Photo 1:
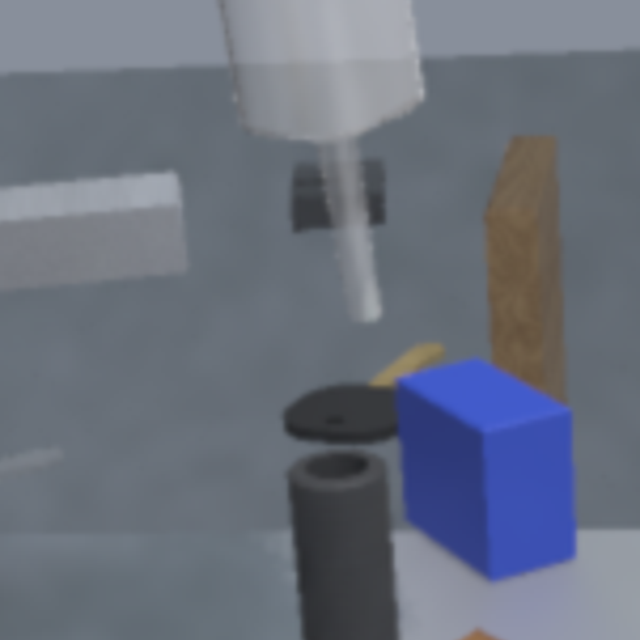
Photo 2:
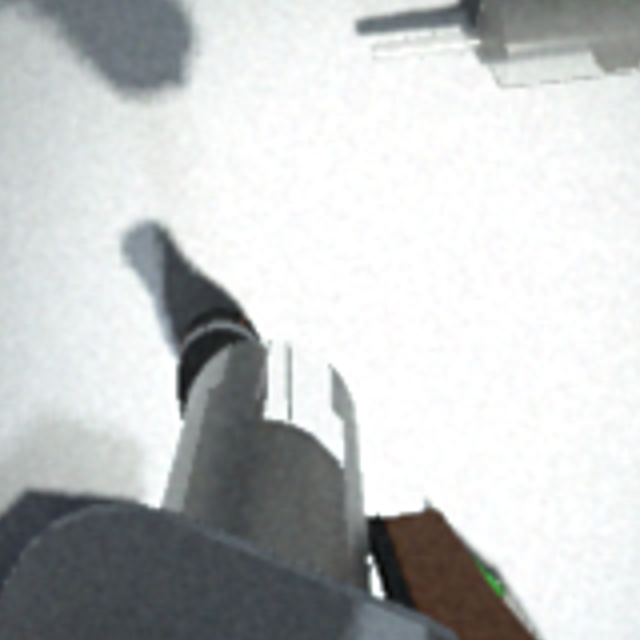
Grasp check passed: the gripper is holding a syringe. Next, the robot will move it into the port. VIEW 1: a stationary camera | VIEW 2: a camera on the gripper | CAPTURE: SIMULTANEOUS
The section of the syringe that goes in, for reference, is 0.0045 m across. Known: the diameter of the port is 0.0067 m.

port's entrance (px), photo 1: [336, 466]
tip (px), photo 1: [365, 316]
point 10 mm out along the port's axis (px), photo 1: [329, 373]
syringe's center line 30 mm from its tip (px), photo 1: [322, 53]
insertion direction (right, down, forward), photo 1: [0.07, 0.91, 0.40]
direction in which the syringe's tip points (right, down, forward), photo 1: [0.15, 0.89, 0.42]
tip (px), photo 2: [278, 350]
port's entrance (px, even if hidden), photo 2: [224, 540]
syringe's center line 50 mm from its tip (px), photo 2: [261, 540]
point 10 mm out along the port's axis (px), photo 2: [225, 578]
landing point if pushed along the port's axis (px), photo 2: [275, 335]
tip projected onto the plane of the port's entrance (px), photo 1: [369, 369]
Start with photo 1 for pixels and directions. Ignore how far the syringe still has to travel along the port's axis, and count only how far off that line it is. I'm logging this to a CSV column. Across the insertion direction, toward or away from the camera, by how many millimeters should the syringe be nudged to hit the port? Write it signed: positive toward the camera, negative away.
28
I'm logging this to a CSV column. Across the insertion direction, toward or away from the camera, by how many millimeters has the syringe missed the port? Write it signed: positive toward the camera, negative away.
-28
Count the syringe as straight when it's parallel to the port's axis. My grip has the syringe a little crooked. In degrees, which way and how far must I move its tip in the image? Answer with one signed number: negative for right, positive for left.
5°
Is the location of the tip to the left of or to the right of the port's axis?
right
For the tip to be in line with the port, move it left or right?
left
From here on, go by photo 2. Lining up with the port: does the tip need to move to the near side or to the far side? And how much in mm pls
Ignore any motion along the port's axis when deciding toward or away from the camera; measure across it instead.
far side, 27 mm
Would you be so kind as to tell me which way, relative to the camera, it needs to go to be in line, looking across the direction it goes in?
Away from the camera
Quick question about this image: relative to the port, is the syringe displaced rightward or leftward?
It's displaced rightward.
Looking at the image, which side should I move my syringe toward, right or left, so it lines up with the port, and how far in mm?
Left, 9 mm
